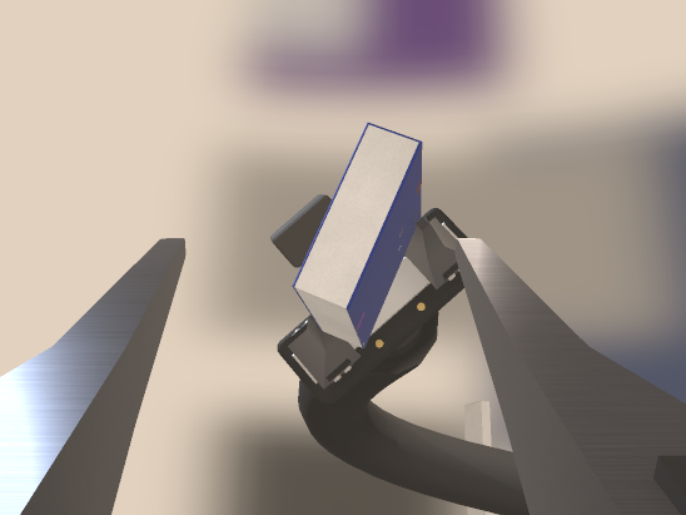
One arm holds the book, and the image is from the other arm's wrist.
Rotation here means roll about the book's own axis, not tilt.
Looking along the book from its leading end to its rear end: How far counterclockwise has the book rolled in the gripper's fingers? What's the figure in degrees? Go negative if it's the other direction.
26
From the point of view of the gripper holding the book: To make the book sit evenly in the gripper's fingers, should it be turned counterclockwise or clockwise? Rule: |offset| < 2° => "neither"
Counterclockwise
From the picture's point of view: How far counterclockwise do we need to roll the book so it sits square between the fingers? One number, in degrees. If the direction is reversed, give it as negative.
-26
